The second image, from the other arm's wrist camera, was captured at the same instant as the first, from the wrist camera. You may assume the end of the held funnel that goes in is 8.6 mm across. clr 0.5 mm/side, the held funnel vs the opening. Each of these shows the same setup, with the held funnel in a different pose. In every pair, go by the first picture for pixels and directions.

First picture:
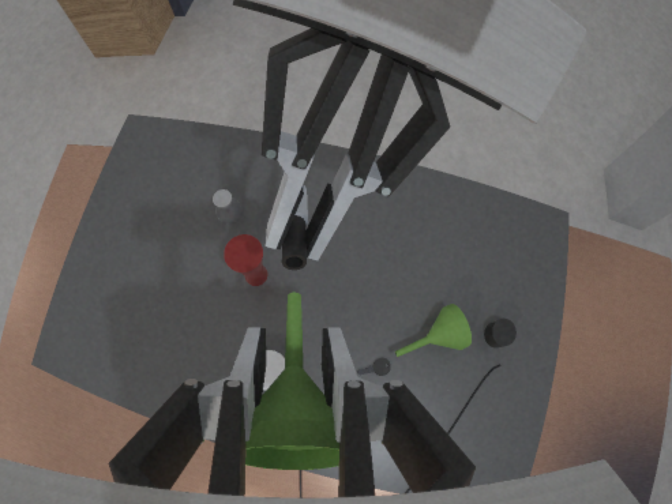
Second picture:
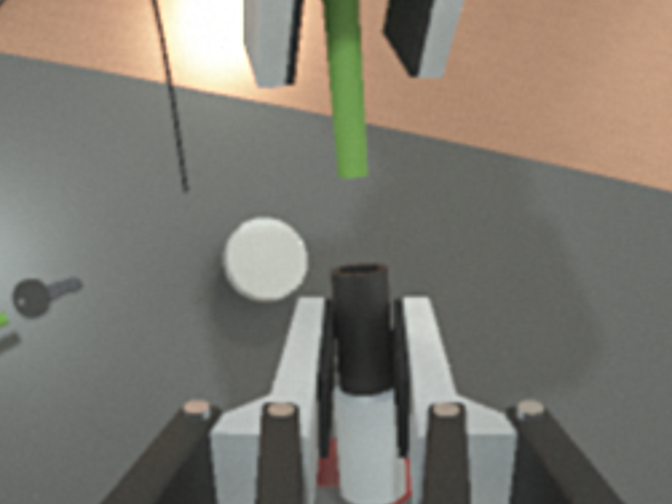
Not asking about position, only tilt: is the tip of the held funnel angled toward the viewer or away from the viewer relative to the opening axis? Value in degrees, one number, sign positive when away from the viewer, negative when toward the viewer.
0

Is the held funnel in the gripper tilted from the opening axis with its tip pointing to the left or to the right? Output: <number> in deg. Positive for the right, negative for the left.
0

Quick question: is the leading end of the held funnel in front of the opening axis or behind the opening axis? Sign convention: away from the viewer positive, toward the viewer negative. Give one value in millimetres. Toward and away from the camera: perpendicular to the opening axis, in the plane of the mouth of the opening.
0

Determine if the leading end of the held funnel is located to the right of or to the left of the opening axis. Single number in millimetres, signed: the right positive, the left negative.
0
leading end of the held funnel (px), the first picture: (294, 296)
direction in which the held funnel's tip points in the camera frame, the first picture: [0.05, -0.80, 0.60]

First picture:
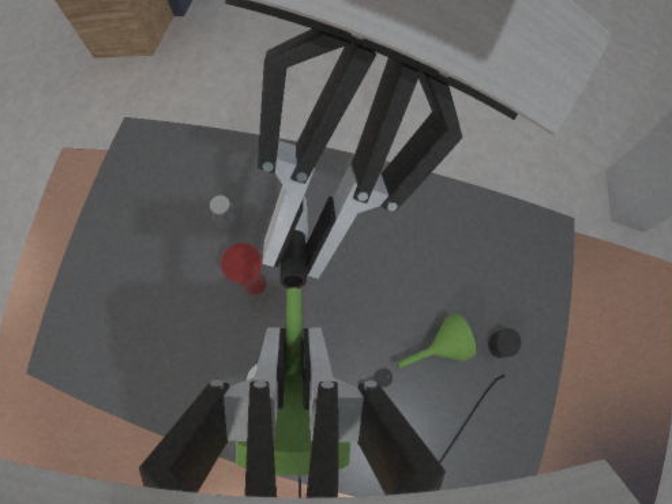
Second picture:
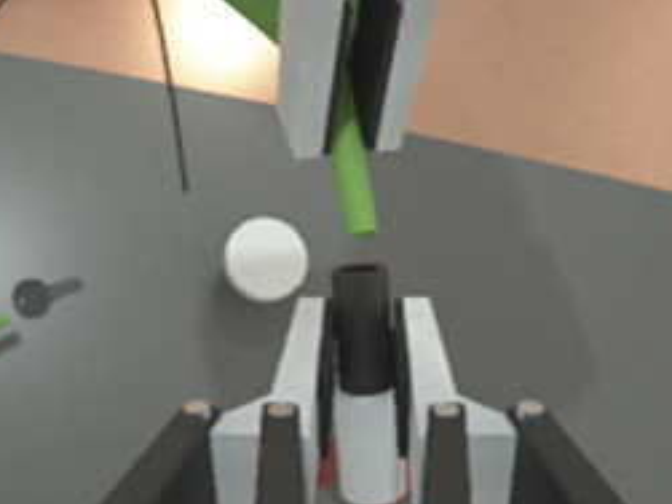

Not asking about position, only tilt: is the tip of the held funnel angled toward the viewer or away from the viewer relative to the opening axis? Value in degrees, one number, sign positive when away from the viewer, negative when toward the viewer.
-24

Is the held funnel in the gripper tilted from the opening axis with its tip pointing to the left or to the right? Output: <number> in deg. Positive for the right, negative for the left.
0

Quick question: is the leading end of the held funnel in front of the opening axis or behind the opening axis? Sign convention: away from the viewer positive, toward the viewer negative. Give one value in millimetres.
-6

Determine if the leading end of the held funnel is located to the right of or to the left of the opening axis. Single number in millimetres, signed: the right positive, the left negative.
0
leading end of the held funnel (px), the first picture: (293, 289)
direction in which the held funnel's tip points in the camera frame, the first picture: [0.01, -0.97, 0.23]

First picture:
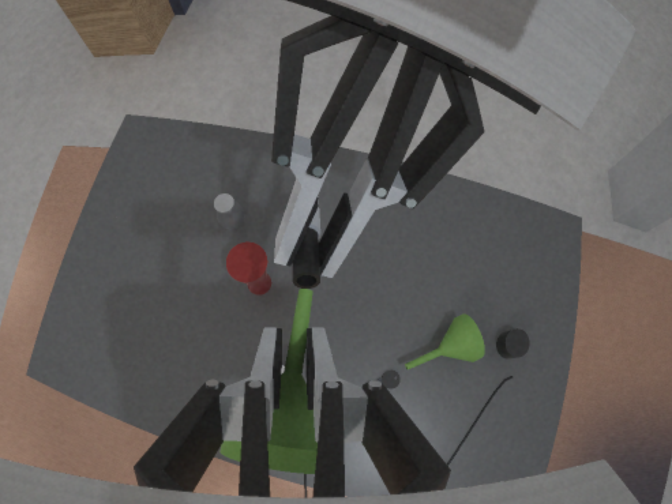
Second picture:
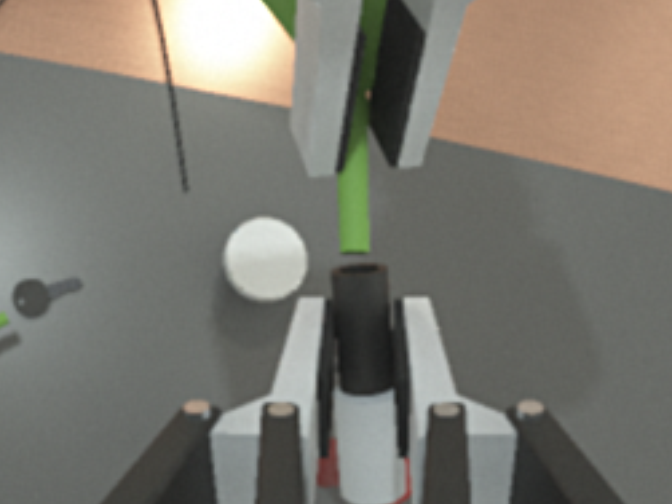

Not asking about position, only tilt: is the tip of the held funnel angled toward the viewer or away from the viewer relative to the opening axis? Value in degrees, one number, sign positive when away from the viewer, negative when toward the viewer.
-18

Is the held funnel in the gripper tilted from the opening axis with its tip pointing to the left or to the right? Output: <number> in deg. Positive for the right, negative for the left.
9

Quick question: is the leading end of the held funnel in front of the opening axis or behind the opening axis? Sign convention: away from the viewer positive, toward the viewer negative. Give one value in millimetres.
4

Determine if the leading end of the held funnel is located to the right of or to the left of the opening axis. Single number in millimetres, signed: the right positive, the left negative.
0
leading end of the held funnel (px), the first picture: (305, 290)
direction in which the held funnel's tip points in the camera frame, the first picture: [0.17, -0.94, 0.29]

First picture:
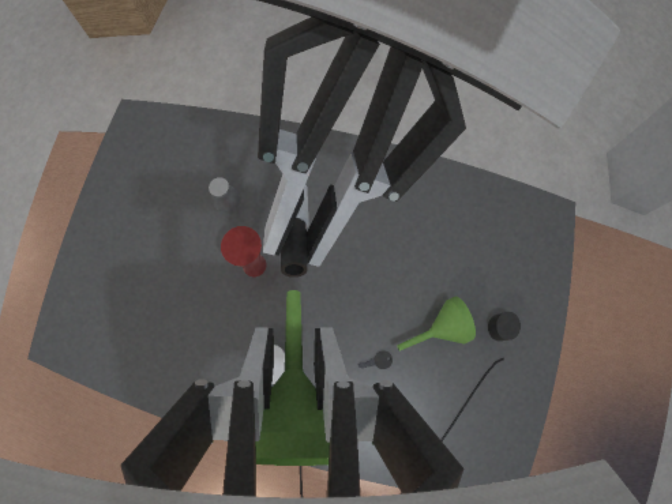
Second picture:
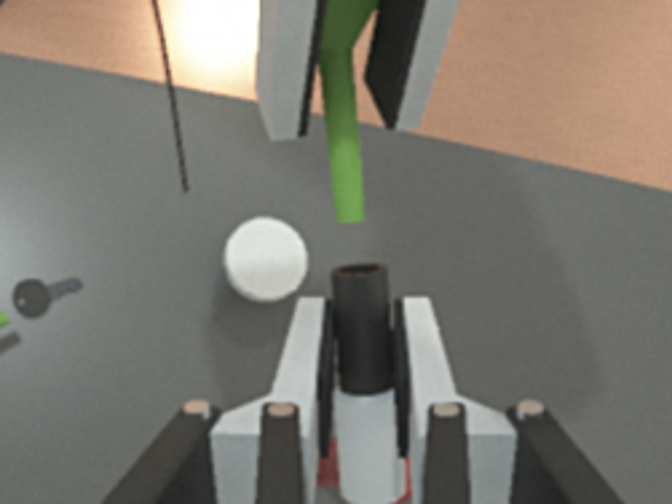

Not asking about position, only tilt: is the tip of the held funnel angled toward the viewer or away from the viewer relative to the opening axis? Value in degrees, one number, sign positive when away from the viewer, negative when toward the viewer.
-4

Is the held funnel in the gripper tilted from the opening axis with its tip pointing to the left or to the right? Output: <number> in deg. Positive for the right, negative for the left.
0

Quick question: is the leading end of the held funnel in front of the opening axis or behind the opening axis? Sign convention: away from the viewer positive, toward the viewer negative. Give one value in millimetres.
5

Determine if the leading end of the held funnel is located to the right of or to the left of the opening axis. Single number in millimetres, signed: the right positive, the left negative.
0
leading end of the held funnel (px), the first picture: (293, 293)
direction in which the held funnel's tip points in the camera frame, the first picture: [0.03, -0.87, 0.49]

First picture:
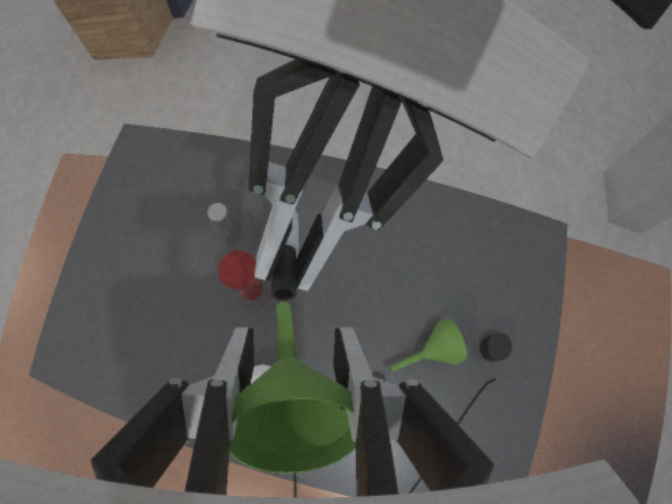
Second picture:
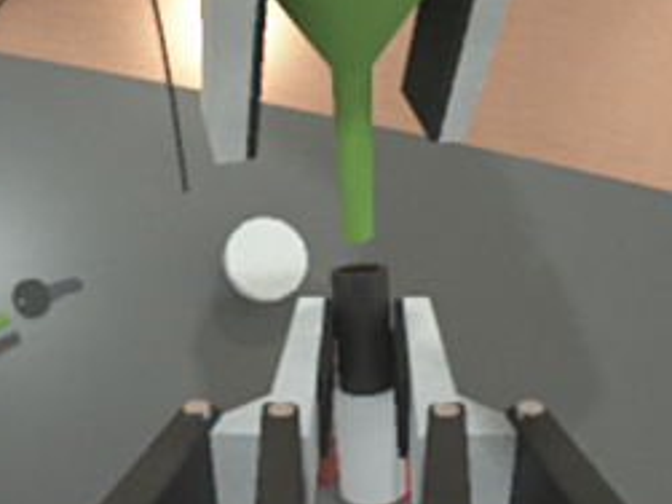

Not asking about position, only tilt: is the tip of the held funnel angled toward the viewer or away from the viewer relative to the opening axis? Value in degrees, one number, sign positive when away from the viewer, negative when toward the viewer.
19

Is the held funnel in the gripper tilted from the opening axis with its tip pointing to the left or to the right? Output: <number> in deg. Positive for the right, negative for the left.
-4

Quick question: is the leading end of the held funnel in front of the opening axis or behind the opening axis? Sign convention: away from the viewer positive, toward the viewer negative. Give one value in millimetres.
0

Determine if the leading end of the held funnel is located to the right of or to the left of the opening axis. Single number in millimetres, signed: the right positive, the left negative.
0
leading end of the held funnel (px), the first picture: (283, 306)
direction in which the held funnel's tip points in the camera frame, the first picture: [-0.01, -0.56, 0.83]

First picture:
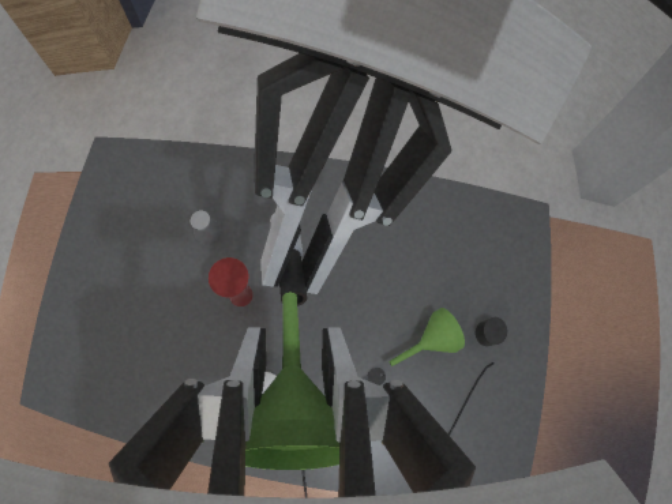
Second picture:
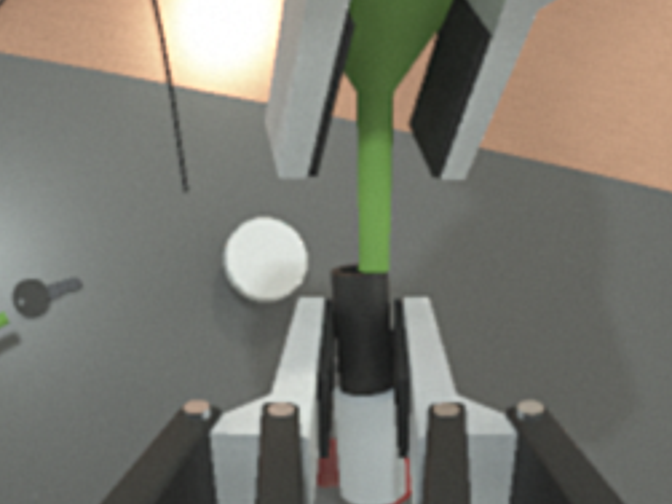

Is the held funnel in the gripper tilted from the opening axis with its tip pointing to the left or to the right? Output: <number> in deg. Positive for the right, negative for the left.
4

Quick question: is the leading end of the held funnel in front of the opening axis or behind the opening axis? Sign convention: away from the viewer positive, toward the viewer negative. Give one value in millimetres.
-4

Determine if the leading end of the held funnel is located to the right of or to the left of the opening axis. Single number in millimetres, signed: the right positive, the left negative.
-2
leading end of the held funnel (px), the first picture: (289, 296)
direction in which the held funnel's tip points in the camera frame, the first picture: [0.01, -0.80, 0.60]
